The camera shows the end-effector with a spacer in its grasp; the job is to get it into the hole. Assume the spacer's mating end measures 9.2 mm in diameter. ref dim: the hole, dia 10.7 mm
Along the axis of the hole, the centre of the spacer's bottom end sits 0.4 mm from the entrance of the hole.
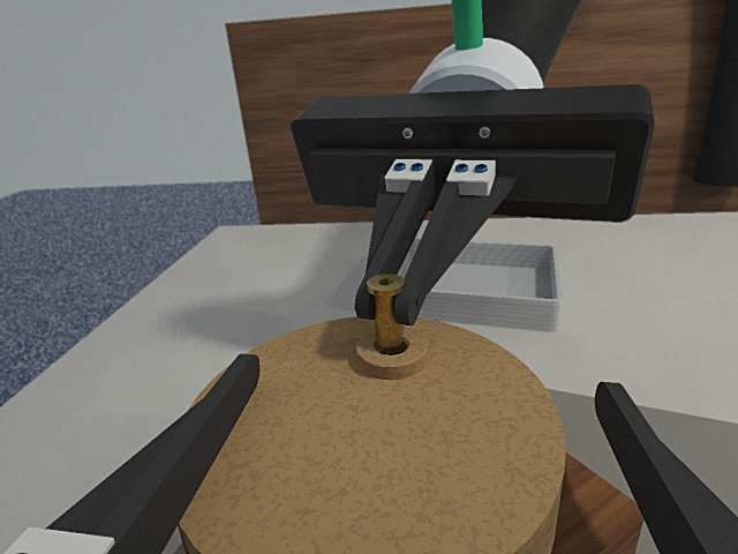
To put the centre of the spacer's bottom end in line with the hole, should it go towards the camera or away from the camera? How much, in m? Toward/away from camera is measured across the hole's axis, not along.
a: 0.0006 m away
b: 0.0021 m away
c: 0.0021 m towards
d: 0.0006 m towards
c
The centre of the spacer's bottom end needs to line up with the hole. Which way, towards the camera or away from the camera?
Towards
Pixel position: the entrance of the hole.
(391, 344)
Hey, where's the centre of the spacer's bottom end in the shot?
(389, 340)
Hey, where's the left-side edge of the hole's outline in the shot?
(375, 345)
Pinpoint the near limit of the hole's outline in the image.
(392, 353)
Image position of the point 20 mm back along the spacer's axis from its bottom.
(386, 288)
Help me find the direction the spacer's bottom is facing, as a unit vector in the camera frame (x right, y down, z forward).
[0.07, 0.90, 0.42]
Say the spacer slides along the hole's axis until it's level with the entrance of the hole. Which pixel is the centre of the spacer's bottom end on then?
(389, 341)
